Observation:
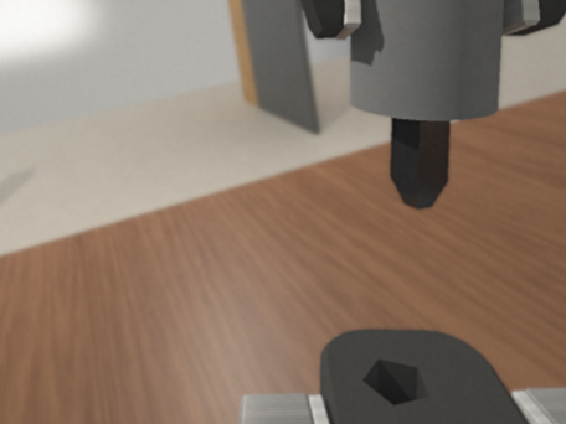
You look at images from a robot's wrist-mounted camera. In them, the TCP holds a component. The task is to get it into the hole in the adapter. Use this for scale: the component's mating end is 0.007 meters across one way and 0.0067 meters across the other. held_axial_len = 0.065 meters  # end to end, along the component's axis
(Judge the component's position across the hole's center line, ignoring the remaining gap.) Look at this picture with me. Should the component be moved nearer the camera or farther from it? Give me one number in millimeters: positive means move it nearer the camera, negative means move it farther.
+4 mm
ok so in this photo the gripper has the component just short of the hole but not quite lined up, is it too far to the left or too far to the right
too far to the right
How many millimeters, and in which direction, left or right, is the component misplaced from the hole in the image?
2 mm, right
